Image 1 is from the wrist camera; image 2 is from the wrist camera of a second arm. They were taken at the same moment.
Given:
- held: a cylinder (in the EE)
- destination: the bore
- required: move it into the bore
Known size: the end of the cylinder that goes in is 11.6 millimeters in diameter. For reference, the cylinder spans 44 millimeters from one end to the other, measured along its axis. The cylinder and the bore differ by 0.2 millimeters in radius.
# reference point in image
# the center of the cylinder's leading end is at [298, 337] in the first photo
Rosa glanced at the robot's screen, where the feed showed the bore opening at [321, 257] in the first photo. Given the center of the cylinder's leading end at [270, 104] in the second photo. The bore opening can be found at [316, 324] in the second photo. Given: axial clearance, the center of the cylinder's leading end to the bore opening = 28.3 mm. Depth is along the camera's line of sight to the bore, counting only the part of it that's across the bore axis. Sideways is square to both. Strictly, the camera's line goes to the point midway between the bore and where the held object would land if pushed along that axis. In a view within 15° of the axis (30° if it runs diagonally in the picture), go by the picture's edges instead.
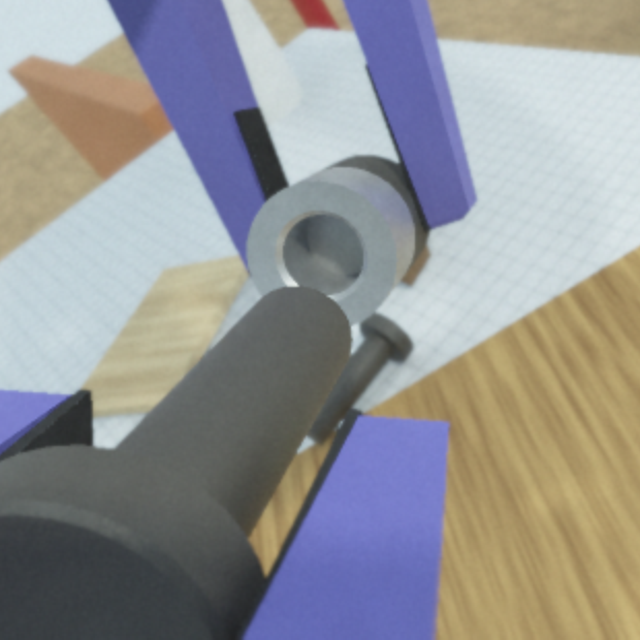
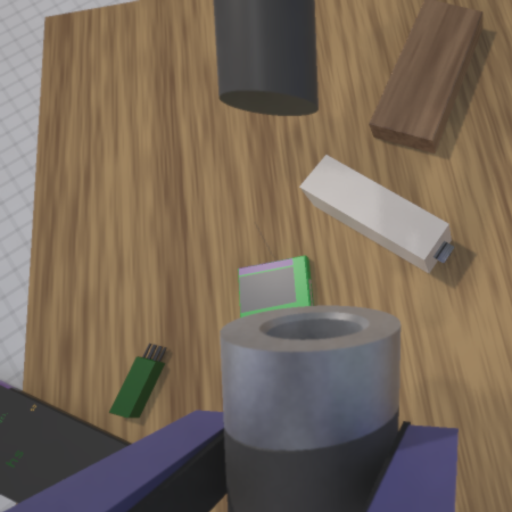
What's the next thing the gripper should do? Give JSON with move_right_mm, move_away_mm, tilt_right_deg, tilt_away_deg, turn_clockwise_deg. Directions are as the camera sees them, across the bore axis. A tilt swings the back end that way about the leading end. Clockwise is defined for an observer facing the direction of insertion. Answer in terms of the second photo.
{"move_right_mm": 5.1, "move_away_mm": -5.6, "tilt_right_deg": 1, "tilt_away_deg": -4, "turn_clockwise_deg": 0}
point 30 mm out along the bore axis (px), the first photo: [222, 338]
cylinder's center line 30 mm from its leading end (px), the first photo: [162, 519]
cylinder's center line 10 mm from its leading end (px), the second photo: [267, 23]
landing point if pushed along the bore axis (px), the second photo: [276, 316]
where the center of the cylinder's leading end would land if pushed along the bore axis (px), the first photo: [372, 260]
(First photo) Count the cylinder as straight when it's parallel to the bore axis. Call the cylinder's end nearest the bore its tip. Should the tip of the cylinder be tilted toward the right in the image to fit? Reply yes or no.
yes
